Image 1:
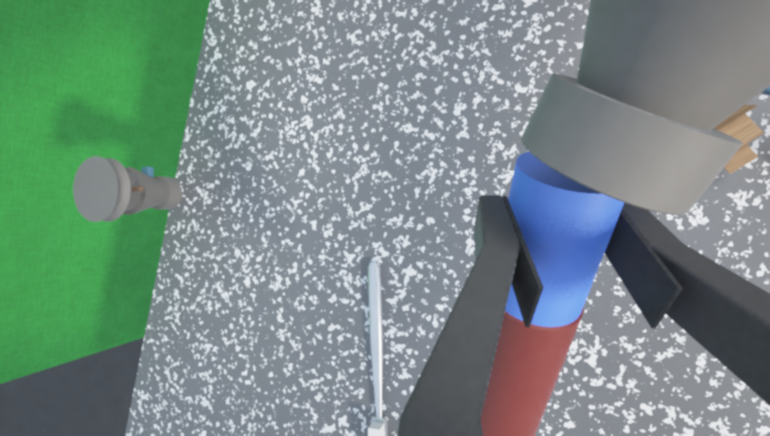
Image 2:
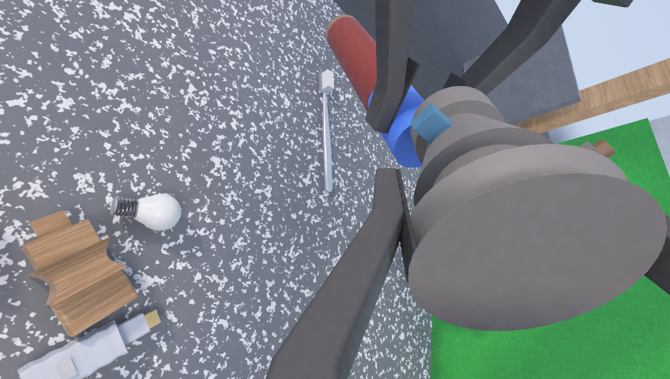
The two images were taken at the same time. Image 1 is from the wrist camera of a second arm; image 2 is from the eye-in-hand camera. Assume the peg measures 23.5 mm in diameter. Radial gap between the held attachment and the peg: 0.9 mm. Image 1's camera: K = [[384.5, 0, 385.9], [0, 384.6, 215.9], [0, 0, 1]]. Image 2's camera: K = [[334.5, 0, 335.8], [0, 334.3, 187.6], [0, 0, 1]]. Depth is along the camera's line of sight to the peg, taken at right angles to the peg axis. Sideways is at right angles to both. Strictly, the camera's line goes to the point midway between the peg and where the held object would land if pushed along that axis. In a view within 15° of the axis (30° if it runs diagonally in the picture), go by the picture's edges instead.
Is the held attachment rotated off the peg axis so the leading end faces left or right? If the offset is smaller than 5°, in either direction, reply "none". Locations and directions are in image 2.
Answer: right
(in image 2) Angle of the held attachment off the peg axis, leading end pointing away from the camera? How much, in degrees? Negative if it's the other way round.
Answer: 13
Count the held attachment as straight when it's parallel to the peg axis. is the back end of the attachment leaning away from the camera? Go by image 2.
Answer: no
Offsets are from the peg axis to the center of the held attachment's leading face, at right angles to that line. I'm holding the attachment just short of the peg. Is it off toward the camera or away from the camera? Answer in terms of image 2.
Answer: It's off toward the camera.
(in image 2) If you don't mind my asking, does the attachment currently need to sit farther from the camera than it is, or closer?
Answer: farther
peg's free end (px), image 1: (571, 168)
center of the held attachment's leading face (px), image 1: (599, 169)
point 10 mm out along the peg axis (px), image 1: (584, 124)
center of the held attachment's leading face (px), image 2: (451, 125)
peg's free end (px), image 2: (421, 144)
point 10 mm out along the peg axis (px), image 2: (431, 159)
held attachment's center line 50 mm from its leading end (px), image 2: (499, 217)
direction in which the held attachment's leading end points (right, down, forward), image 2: [0.03, -0.61, 0.79]
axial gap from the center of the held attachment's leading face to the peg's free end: 6 mm
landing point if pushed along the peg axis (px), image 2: (444, 117)
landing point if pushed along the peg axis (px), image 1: (589, 198)
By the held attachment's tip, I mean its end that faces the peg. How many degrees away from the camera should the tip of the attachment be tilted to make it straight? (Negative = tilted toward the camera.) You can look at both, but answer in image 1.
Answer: 8°
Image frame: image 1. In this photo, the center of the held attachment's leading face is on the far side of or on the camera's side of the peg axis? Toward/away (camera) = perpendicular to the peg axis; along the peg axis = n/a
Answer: camera's side
